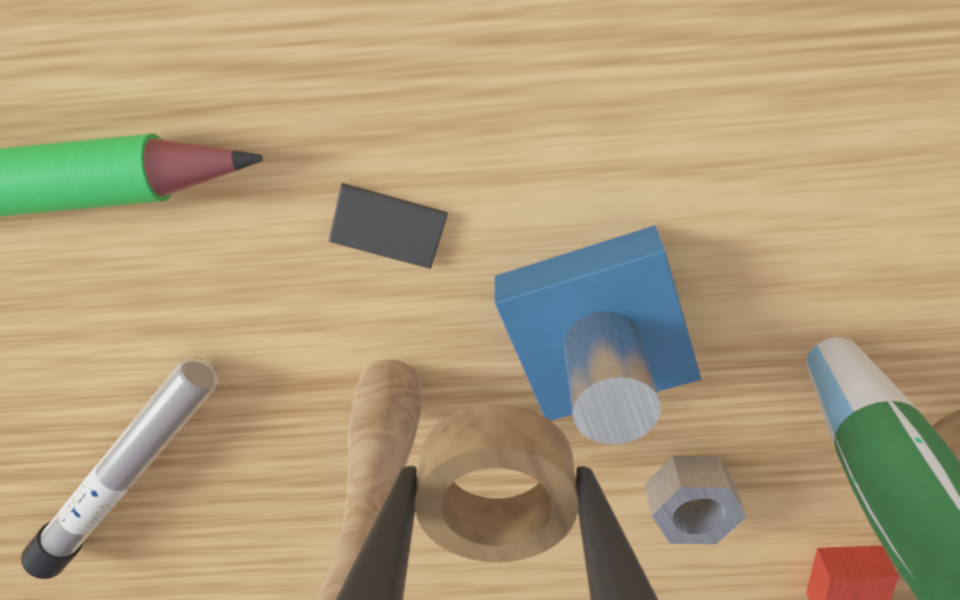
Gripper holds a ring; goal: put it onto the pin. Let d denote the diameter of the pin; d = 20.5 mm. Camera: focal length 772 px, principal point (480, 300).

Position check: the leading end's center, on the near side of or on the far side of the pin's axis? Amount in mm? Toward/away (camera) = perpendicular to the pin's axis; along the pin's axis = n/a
5.3 mm to the near side
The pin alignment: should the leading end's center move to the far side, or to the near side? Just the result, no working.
Far side
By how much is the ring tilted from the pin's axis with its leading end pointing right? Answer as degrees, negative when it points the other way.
0
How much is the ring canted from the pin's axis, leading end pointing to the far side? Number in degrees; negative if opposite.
0
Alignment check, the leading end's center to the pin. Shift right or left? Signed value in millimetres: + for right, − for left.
27.9
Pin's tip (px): (616, 411)
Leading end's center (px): (496, 461)
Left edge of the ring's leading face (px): (421, 467)
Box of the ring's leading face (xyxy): [420, 403, 572, 514]
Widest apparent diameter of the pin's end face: 88 px
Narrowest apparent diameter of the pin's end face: 66 px
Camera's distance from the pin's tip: 18.6 cm
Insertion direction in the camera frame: [0.02, -0.54, 0.84]
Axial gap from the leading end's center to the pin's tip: 18.4 mm
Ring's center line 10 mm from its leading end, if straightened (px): (496, 496)
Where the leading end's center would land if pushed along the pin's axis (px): (496, 405)
